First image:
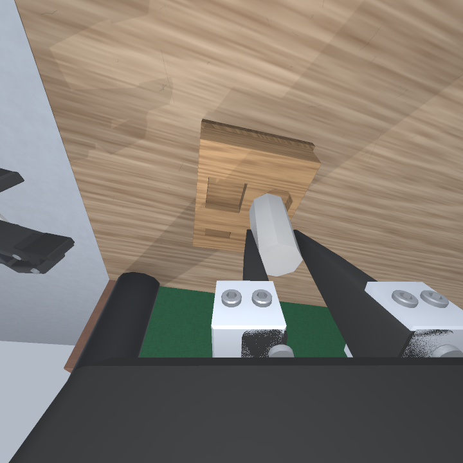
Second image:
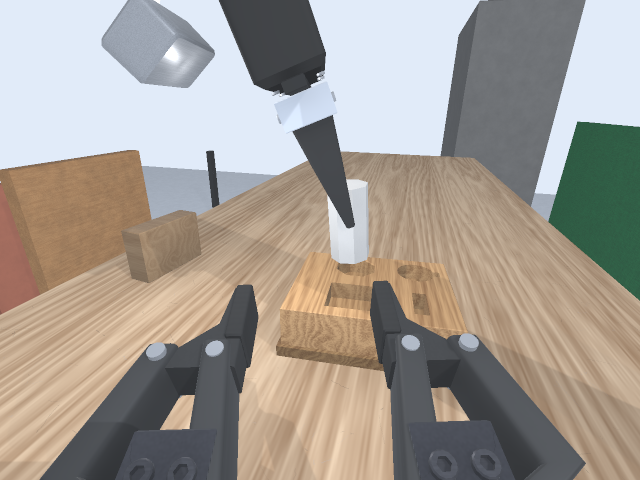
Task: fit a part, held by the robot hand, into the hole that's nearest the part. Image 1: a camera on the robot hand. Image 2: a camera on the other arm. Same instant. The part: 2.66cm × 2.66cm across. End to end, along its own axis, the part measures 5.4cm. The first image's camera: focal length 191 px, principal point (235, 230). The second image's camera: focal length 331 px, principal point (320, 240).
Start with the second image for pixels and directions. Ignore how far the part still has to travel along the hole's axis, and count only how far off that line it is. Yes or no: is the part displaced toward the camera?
Yes
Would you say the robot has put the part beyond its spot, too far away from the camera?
No
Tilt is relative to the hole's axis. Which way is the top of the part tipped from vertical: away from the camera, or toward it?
toward
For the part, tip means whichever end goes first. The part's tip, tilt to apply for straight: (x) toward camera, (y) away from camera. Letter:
x
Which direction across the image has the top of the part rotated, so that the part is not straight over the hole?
Left
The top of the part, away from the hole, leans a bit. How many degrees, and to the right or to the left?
5° to the left
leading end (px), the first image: (267, 209)
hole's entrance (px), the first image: (275, 204)
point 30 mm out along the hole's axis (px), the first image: (281, 228)
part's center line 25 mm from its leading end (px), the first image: (271, 229)
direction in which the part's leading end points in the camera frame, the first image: [0.02, -0.64, 0.77]
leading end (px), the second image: (350, 255)
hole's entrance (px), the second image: (356, 266)
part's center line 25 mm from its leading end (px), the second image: (349, 224)
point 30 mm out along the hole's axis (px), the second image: (358, 231)
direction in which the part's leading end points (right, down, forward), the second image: [0.07, 0.91, 0.40]
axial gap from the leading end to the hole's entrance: 14 mm
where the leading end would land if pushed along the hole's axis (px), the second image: (349, 272)
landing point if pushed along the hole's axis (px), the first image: (265, 198)
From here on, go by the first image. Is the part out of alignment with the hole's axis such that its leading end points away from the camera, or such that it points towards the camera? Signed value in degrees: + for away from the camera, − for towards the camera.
5
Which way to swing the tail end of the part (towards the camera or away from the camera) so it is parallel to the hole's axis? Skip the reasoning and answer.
away
